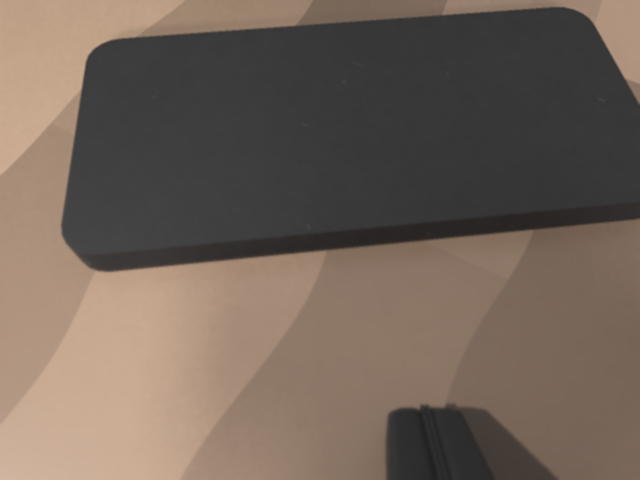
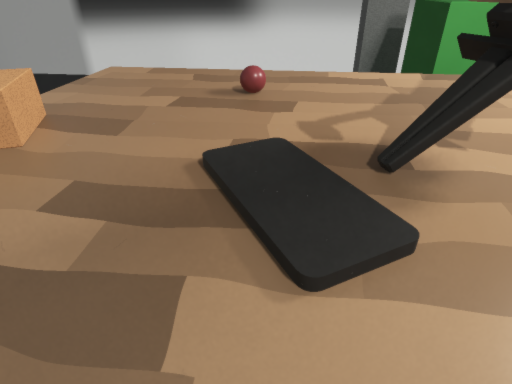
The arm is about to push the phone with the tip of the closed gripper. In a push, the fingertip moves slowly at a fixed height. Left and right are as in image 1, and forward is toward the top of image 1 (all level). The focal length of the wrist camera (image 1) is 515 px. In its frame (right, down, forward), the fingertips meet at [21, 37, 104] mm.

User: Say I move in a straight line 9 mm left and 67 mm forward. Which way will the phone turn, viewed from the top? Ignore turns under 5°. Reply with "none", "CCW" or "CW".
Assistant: none
